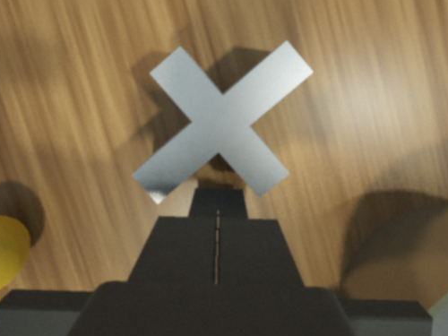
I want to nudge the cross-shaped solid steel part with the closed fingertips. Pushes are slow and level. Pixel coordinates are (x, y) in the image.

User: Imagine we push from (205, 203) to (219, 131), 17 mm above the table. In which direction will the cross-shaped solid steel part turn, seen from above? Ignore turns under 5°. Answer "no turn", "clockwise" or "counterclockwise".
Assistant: no turn

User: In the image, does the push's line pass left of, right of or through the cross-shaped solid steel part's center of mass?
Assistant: Through it

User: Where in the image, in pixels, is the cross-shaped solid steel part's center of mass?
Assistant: (220, 119)

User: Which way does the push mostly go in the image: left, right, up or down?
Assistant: up
